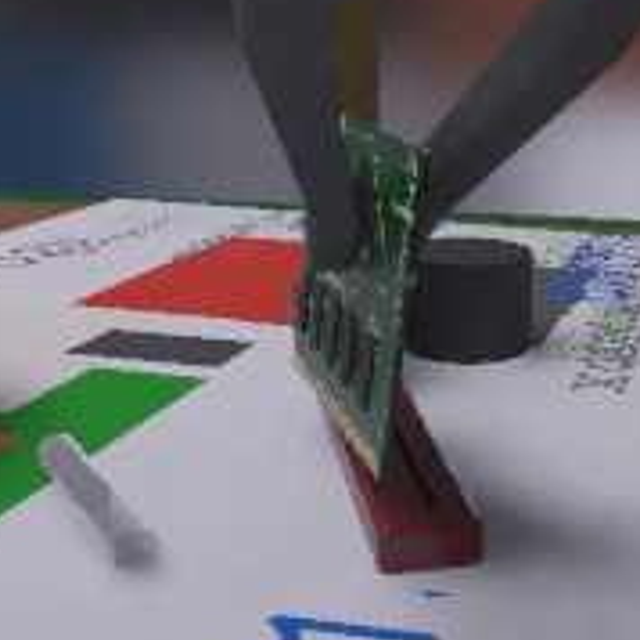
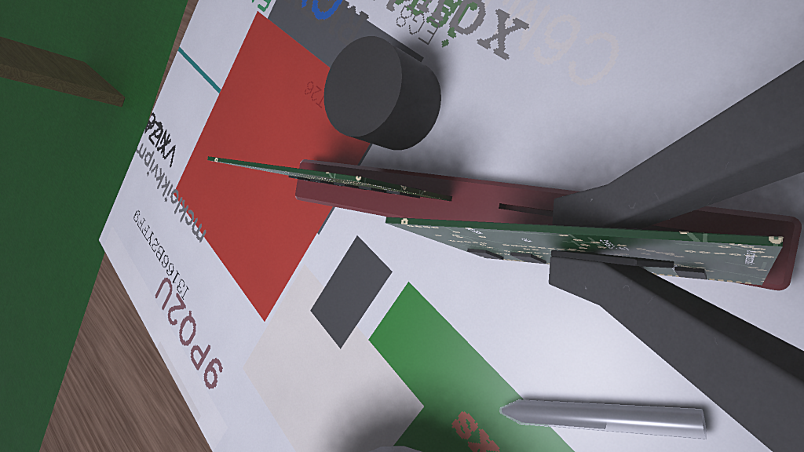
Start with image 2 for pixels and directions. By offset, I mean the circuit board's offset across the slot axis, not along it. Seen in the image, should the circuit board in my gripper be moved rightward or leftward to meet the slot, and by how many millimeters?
Rightward, 2.0 mm
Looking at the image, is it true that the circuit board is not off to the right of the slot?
Yes
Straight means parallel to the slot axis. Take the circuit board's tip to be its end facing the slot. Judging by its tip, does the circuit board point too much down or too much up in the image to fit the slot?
down
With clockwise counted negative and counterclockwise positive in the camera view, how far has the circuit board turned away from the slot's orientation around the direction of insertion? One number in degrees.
+6°
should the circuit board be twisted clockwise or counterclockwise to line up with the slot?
clockwise
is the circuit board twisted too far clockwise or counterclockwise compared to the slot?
counterclockwise
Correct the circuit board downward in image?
No
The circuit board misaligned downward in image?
Yes
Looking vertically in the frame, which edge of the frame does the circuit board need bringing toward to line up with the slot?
The top edge
